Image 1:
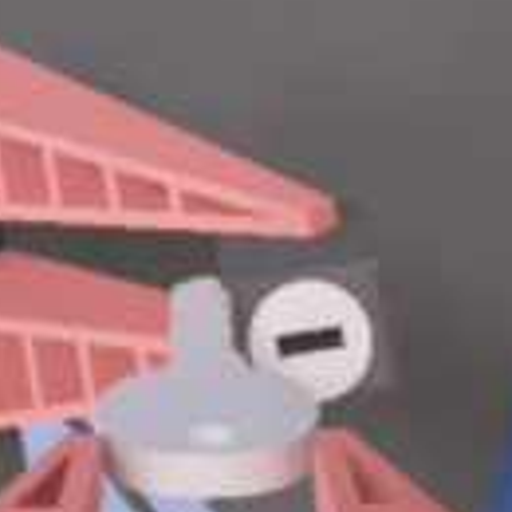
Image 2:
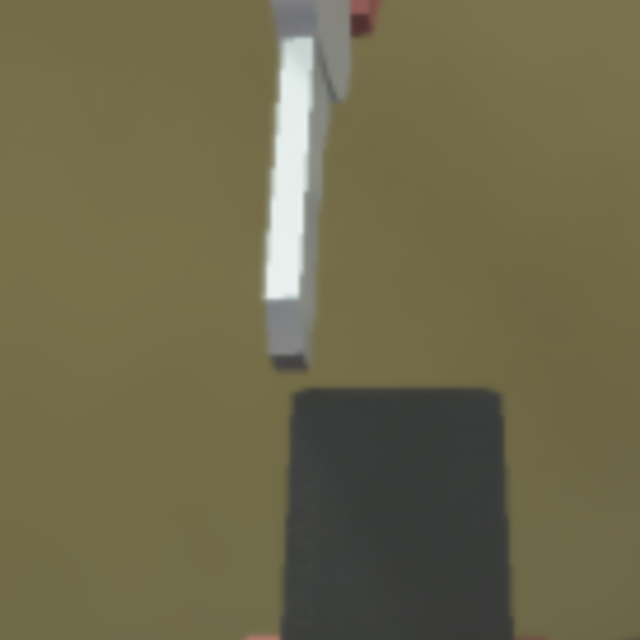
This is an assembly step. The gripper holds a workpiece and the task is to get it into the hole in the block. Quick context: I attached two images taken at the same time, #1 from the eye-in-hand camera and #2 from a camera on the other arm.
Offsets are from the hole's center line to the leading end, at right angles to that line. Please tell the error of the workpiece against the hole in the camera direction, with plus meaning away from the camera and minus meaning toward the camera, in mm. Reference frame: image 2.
-9.9 mm
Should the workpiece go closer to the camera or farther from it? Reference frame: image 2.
Farther
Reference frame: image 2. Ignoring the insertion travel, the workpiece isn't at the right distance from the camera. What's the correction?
Move it farther from the camera.
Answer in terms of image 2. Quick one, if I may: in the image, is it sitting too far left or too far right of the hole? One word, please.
left
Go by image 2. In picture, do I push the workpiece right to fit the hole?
Yes
